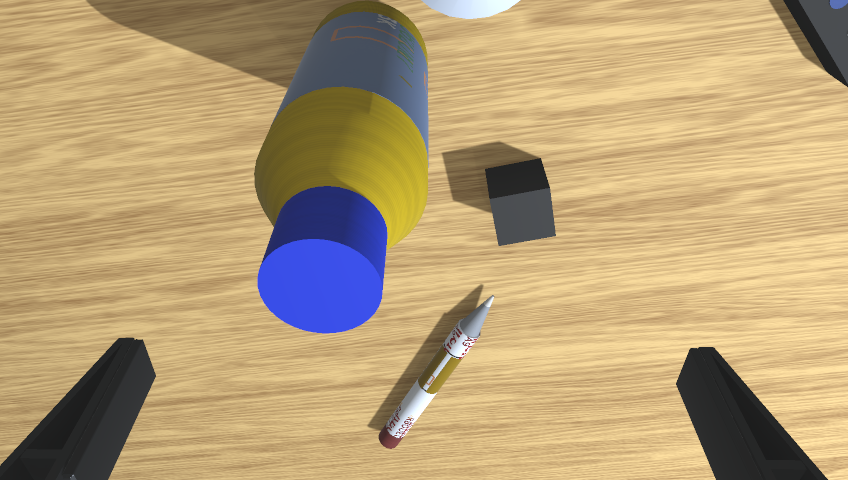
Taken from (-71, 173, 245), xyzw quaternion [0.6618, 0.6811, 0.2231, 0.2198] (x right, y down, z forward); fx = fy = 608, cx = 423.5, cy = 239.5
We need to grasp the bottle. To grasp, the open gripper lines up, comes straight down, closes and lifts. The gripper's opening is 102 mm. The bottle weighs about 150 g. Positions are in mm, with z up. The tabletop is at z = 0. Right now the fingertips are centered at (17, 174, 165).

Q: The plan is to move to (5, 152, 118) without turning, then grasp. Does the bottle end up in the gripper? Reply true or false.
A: false
